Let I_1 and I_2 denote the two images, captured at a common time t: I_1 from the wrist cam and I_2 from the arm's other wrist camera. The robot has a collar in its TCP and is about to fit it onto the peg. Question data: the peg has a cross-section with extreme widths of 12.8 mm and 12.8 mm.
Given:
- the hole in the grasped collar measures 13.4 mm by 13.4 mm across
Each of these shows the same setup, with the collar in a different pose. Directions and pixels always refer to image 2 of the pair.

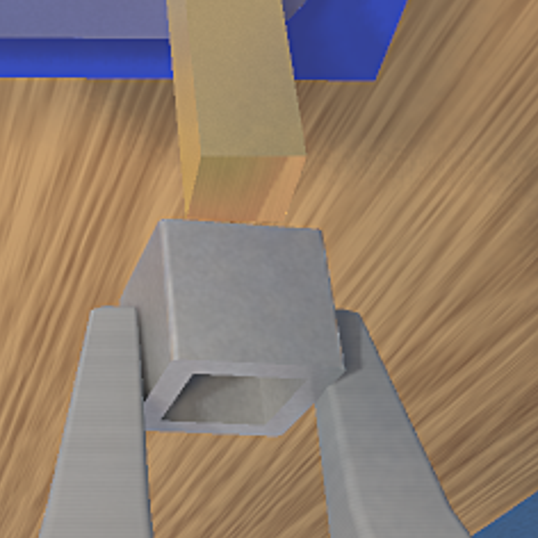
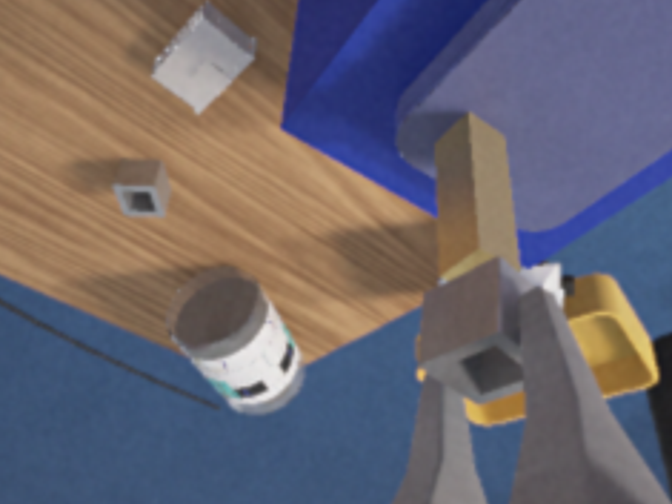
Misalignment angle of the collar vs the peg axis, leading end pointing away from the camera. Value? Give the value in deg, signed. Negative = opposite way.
2
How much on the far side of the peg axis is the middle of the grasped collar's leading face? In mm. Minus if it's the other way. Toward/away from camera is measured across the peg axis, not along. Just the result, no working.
-5
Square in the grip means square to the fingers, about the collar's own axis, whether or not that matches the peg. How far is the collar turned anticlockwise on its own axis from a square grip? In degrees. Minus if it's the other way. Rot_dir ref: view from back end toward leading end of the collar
-9
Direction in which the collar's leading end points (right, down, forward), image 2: [0.11, -0.84, 0.53]

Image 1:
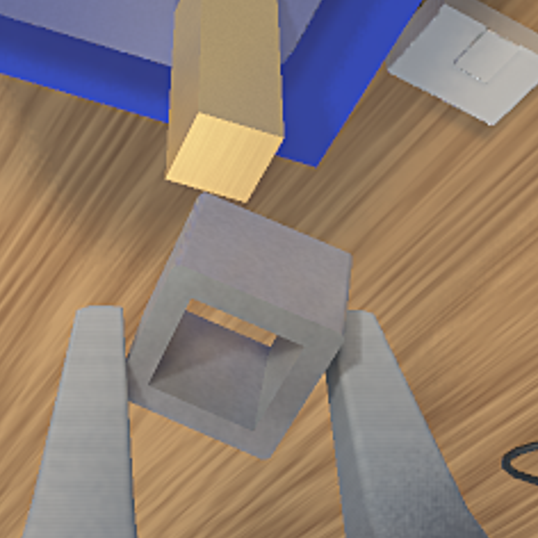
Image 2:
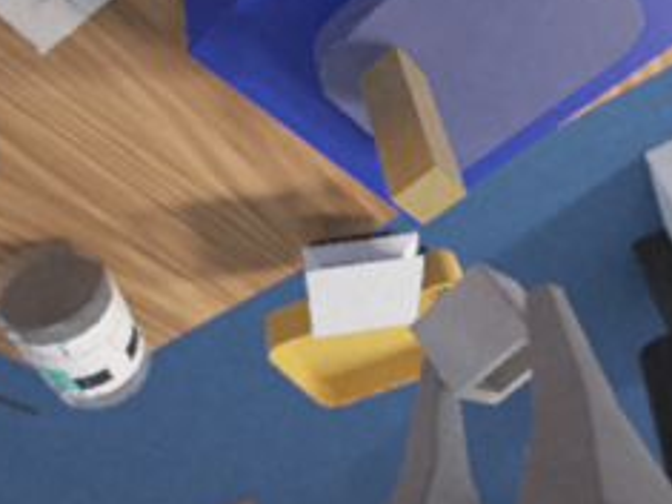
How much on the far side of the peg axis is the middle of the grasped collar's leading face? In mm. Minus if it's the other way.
4
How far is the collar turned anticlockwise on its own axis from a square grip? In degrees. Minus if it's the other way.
-16
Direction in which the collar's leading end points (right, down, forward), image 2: [-0.46, -0.76, 0.46]
